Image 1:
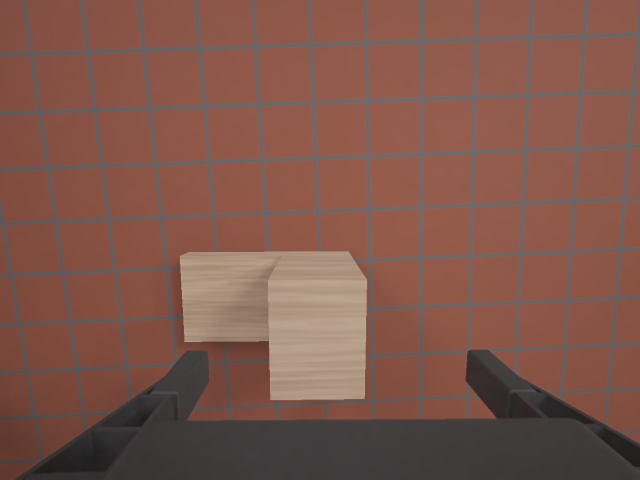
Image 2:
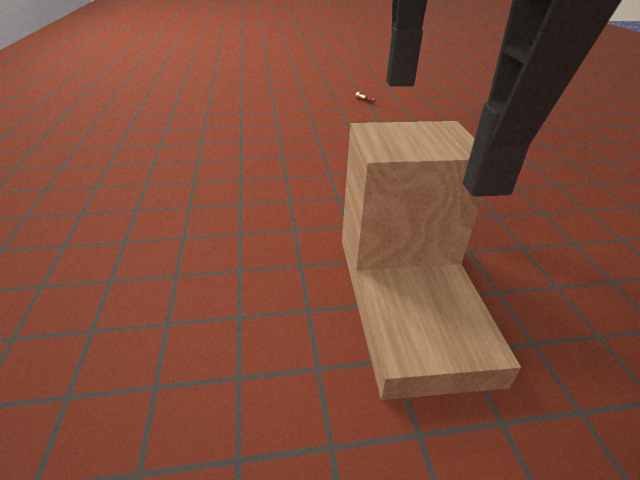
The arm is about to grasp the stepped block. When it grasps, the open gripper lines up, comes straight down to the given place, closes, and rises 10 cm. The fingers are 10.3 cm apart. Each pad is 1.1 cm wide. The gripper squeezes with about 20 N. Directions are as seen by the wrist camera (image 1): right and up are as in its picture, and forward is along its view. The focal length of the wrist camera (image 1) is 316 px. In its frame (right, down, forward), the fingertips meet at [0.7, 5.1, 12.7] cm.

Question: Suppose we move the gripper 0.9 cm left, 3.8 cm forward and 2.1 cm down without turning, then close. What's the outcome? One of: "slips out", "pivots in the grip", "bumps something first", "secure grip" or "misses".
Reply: misses

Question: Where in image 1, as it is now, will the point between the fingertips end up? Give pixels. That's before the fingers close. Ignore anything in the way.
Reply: [316, 378]
